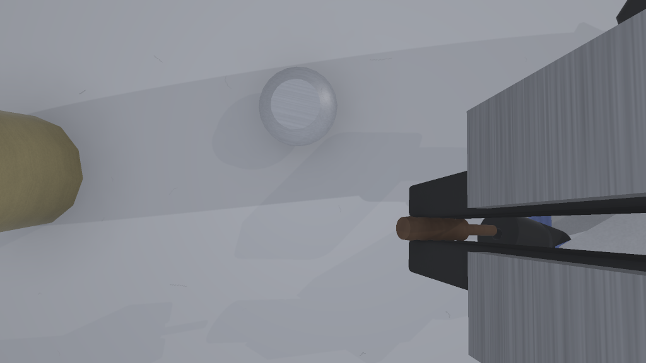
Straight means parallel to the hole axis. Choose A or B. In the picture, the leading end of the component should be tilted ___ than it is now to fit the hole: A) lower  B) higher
A
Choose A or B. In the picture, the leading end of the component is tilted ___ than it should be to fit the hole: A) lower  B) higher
B
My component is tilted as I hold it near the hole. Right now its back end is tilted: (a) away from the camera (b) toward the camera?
b
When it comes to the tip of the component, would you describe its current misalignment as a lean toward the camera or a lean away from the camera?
Away
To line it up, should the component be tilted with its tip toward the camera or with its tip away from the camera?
Tilt it 3° with its tip toward the camera.
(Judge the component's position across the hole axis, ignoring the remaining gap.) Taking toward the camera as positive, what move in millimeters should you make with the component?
-2.0 mm
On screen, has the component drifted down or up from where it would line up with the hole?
Up
